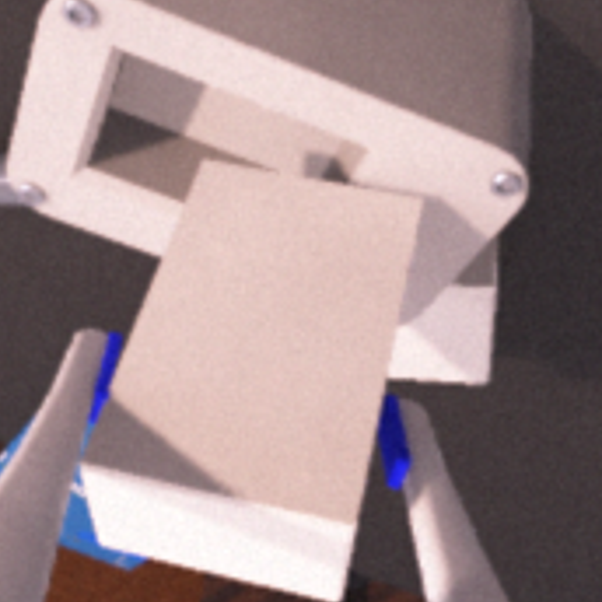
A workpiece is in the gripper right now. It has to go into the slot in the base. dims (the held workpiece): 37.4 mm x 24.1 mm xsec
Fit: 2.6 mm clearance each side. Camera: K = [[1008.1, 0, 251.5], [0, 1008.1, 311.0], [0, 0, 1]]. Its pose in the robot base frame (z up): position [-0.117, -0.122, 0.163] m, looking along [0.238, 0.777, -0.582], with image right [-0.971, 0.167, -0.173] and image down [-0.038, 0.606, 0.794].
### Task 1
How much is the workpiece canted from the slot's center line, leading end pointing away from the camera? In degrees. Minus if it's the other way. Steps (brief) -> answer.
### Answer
Leading end at (308, 225)
50 mm back along its center line: (236, 467)
If it were straight, that would be at (260, 477)
The difference has a component of 3.3 px nearer to the camera
At about 3.1 px/mm, that's 3.3 / 3.1 = 1.1 mm
Its back end leans asin(1.1 / 50) = 1° that way, so its leading end points further from the camera
Answer: 1
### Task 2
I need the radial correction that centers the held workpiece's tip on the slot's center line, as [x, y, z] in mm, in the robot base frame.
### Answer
[14.2, -12.5, 0.0]
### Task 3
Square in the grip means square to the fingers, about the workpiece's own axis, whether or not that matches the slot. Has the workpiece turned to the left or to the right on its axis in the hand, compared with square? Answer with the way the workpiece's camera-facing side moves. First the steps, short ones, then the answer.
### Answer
Across its leading end, its midline runs from (210, 206) to (409, 244)
Square in the fingers, that would run from (212, 190) to (404, 259)
So it's rolled about 13° to the left
Answer: left
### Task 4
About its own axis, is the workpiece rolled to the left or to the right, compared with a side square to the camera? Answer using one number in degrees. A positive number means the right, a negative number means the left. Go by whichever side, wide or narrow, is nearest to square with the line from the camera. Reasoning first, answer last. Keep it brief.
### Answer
Across its leading end, its midline runs from (210, 206) to (409, 244)
Square to the camera, that would run from (210, 196) to (406, 254)
So it's rolled about 9° to the left
Answer: -9
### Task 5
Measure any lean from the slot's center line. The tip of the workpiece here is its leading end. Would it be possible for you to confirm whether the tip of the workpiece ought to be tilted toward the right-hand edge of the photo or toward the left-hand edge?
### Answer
It ought to be tilted toward the left-hand edge.
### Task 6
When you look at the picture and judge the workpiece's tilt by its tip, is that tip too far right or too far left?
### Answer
The tip is too far right.
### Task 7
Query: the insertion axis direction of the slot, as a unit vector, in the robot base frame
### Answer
[0.00, 0.00, -1.00]
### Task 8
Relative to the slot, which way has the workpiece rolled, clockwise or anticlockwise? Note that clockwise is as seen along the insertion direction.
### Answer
anticlockwise
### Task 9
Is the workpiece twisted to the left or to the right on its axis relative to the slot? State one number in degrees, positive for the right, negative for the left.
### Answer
-20
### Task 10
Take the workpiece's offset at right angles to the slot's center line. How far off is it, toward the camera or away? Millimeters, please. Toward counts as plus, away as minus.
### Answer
-7.5 mm
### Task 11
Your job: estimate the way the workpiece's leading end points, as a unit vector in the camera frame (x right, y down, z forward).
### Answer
[0.25, -0.76, 0.60]
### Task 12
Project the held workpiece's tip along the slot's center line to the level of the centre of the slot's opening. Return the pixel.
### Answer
(310, 217)
